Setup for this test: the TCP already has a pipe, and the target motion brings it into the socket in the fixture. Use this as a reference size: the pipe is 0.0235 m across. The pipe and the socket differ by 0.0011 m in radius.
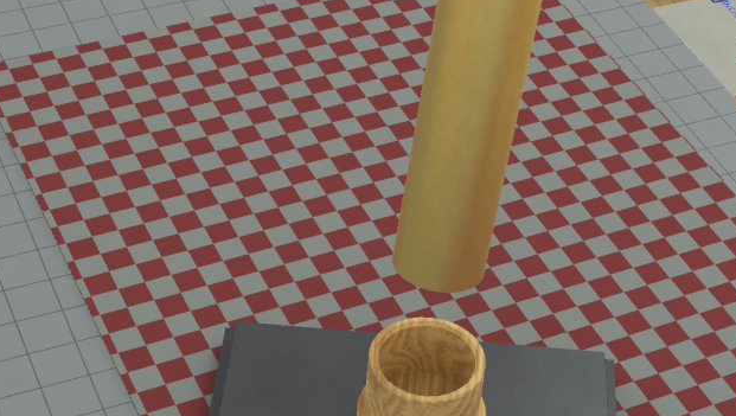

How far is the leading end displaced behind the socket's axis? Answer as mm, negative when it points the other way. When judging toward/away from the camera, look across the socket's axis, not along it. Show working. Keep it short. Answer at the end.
Leading end at (438, 265), socket at (427, 357)
Gap along the axis ≈ 31.6 mm
Pushed straight in, it lands at (429, 352)
Its miss has a component of 5.6 px away from the viewer
Scale that way ≈ 2.73 px/mm
Offset = 5.6 / 2.73 = 2.1 mm
Final answer: 2.1

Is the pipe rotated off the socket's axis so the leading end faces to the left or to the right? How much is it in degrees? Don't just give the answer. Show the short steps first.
Leading end at (438, 265)
50 mm back along its center line: (471, 91)
If it were straight, that would be at (454, 109)
The difference has a component of 15.8 px to the right
At about 4.27 px/mm, that's 15.8 / 4.27 = 3.7 mm
Its top leans asin(3.7 / 50) = 4° that way, so its leading end points to the left
Final answer: left, 4°

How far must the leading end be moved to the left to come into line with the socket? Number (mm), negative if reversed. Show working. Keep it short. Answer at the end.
Leading end at (438, 265), socket at (427, 357)
Gap along the axis ≈ 31.6 mm
Pushed straight in, it lands at (429, 352)
Its miss has a component of 1.7 px to the right
Scale that way ≈ 3.78 px/mm
Offset = 1.7 / 3.78 = 0.4 mm
Final answer: 0.4

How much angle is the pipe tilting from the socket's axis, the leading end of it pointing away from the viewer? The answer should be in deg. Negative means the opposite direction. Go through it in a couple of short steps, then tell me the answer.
If it were straight, the pipe would be seen about 47° from end-on
It's seen about 57° from end-on
Its top leans 57 - 47 = 10° away from the viewer, so its leading end points toward the viewer
Final answer: -10

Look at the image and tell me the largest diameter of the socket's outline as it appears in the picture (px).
97 px

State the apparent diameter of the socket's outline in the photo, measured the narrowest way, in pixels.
70 px

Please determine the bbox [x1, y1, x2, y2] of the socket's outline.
[378, 323, 475, 394]

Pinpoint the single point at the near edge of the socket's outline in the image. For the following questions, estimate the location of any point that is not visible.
(423, 393)

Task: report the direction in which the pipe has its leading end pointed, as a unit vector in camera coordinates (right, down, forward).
[-0.15, 0.83, 0.54]

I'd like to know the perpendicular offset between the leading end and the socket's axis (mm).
2.1 mm
